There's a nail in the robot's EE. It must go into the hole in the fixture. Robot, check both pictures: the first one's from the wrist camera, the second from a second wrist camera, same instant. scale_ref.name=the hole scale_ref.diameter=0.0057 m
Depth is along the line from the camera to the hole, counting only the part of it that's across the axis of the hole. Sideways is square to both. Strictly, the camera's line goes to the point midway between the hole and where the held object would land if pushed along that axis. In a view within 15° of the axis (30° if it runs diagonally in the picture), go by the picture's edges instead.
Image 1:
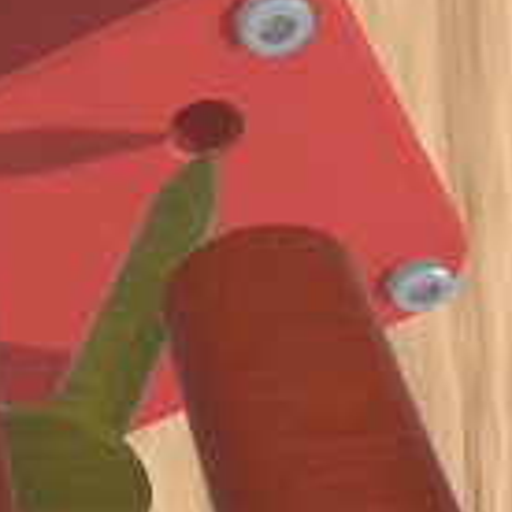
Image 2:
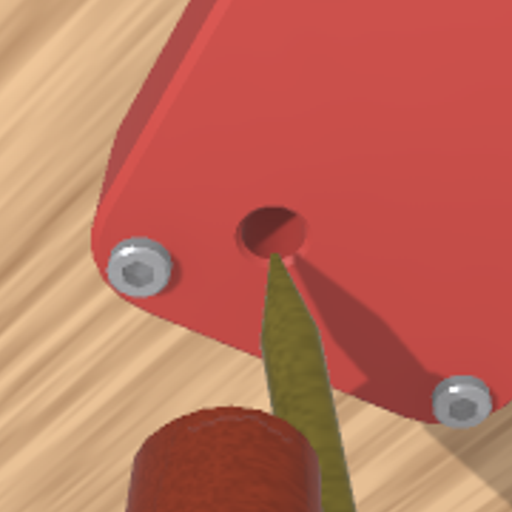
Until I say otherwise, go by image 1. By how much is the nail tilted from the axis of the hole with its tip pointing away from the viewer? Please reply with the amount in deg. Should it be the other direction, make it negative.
16
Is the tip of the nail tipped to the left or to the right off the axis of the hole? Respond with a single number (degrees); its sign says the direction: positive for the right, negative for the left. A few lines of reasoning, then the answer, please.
Tip at (209, 151)
30 mm back along its center line: (90, 412)
If it were straight, that would be at (322, 473)
The difference has a component of 197.5 px to the left
At about 15.82 px/mm, that's 197.5 / 15.82 = 12.5 mm
Its tail end leans asin(12.5 / 30) = 25° that way, so its tip points to the right
Answer: 25
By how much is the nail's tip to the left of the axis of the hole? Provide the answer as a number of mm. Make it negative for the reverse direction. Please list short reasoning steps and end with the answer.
Tip at (209, 151), hole at (203, 131)
Gap along the axis ≈ 2.3 mm
Pushed straight in, it lands at (202, 131)
Its miss has a component of 1.6 px to the left
Scale that way ≈ 12.62 px/mm
Offset = 1.6 / 12.62 = 0.1 mm
Answer: 0.1
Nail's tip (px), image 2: (274, 254)
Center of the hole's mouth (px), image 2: (273, 237)
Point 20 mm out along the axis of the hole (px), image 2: (271, 404)
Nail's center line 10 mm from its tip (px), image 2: (295, 366)
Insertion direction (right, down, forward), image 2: [-0.02, -0.45, 0.89]
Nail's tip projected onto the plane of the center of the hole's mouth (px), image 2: (274, 238)
